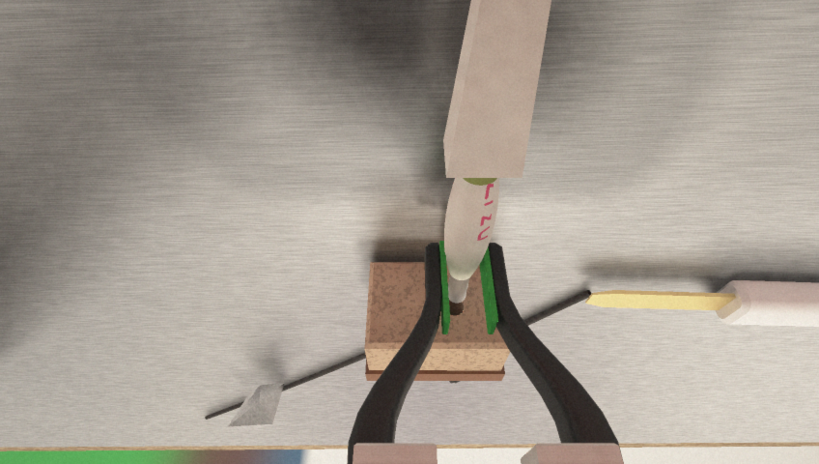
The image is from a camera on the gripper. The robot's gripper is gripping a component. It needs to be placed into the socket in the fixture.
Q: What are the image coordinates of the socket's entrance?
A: (454, 306)
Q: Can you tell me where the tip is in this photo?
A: (456, 295)
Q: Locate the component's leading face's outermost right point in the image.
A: (465, 296)
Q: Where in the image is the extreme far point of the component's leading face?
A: (457, 287)
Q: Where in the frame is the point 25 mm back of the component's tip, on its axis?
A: (464, 252)
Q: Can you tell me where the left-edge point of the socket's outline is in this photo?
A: (444, 304)
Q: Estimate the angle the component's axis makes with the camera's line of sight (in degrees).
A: 30°
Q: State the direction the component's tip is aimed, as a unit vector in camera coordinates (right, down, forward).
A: [0.00, 0.60, 0.80]
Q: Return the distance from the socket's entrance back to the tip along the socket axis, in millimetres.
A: 4.7 mm
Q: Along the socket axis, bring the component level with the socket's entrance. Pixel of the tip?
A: (455, 301)
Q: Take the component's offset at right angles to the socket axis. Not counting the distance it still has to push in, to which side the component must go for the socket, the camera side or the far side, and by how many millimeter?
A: To the camera side, 1.8 mm.
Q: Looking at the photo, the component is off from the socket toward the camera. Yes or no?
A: No
